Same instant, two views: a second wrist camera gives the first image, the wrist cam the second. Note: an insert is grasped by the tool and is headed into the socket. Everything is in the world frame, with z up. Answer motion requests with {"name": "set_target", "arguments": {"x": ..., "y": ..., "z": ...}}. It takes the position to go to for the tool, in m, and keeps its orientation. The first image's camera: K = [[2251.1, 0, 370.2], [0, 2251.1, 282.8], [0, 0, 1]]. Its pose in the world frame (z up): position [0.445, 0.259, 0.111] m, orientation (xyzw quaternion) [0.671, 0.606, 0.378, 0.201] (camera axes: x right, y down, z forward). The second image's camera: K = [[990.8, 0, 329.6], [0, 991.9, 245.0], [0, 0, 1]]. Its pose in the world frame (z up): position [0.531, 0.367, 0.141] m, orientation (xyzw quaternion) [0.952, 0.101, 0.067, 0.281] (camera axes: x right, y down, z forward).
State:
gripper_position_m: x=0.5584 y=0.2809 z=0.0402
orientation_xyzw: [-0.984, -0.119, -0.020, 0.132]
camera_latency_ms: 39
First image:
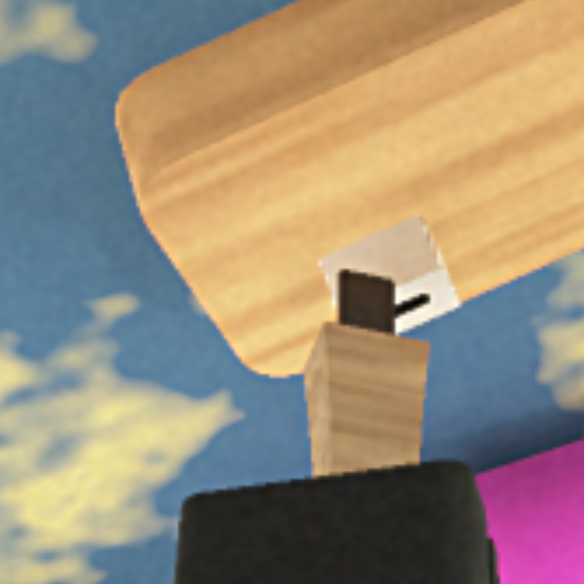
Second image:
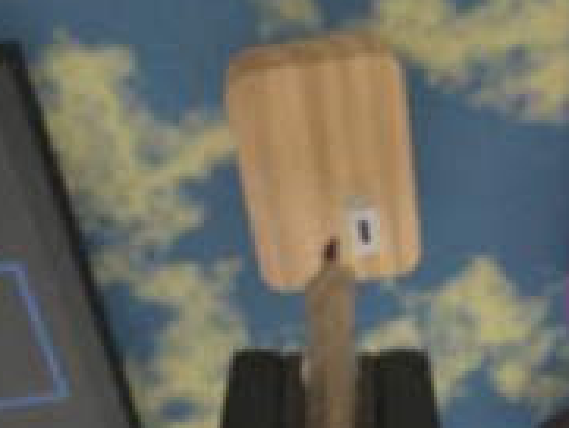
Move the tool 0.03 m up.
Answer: {"name": "set_target", "arguments": {"x": 0.5584, "y": 0.2809, "z": 0.0702}}
